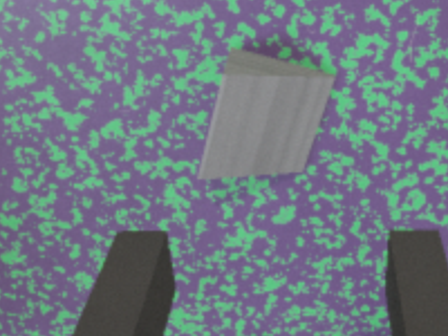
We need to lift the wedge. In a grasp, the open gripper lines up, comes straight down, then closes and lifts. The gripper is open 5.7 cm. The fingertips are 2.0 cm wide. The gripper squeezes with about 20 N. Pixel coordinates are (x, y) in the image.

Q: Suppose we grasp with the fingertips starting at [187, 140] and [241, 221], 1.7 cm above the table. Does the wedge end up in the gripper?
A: No.
